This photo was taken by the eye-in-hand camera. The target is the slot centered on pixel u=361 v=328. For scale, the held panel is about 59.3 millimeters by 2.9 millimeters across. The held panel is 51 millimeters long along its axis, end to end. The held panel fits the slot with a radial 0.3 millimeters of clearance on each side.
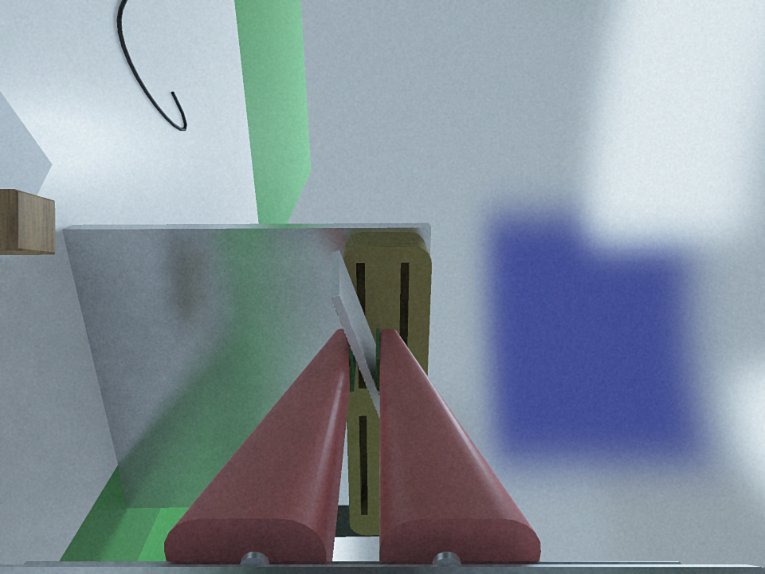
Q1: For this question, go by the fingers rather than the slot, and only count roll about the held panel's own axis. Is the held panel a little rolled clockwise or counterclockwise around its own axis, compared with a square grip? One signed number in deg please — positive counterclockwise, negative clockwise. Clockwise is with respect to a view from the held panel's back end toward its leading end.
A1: 19

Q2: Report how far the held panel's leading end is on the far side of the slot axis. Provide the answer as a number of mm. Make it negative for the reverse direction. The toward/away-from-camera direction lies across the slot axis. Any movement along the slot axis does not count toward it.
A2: -7.2

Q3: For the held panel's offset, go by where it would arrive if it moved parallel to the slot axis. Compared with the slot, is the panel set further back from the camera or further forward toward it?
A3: Further forward

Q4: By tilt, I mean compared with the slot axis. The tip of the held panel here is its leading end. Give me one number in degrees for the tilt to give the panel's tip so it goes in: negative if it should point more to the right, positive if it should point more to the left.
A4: -3°

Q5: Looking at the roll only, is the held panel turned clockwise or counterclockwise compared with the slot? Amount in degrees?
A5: 19° counterclockwise

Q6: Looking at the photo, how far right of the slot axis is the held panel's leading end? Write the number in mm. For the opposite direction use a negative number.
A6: -0.6

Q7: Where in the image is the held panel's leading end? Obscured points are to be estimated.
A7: (360, 314)

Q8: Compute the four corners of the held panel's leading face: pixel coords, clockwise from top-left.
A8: (332, 252), (339, 250), (386, 371), (379, 373)

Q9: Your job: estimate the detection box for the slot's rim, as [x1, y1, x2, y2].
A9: [356, 262, 366, 388]

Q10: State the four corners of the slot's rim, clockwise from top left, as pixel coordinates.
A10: (356, 262), (364, 262), (366, 388), (358, 388)

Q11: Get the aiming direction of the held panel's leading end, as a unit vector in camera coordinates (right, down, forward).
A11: [-0.08, -0.34, 0.94]

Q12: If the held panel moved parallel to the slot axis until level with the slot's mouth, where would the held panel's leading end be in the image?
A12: (360, 313)
